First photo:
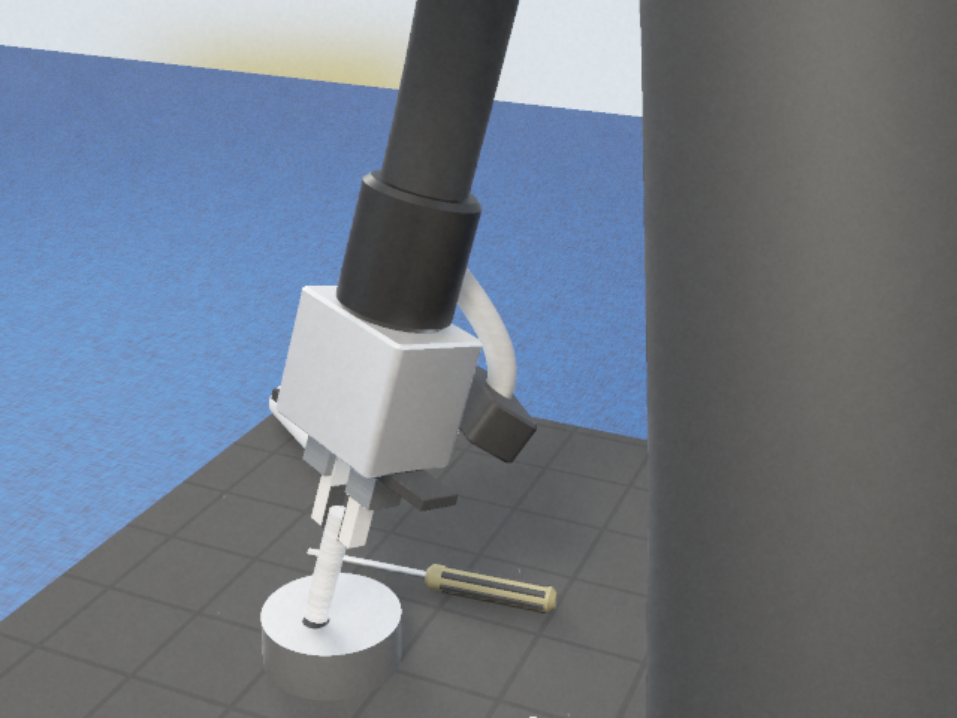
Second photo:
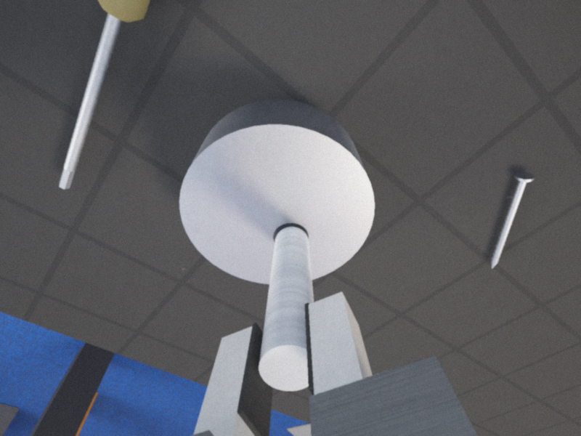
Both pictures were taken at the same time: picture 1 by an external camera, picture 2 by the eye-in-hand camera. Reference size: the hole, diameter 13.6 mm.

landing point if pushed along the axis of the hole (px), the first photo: (316, 620)
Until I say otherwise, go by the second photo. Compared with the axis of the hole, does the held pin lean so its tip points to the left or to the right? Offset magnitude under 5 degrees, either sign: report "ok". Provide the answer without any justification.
ok
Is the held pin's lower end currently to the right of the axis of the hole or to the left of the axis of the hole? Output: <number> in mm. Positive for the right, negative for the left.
0.3
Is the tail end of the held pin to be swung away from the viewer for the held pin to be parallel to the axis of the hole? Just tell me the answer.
yes
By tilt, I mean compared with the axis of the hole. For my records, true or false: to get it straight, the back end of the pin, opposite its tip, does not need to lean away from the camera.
False
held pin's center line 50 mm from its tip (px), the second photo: (289, 338)
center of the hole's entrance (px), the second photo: (290, 237)
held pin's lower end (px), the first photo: (315, 615)
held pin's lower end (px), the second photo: (291, 242)
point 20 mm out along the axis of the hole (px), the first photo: (314, 586)
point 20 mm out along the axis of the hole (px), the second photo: (291, 275)
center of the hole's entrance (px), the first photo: (315, 620)
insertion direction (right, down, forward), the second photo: [0.00, -0.59, 0.81]
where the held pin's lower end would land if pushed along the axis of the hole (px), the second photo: (291, 237)
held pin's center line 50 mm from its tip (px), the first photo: (338, 527)
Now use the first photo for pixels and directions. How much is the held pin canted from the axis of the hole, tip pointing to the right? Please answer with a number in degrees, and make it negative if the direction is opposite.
-14
